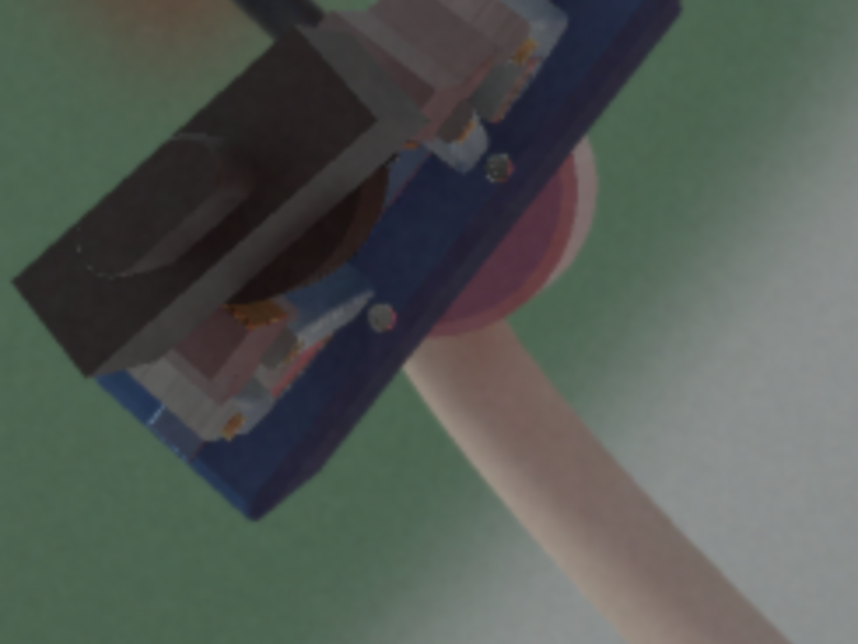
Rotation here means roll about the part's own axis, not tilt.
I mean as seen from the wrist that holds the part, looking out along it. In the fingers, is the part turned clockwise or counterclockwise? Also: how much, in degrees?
11° counterclockwise
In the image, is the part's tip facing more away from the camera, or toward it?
toward
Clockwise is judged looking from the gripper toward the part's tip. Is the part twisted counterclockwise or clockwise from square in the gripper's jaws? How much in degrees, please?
11° counterclockwise
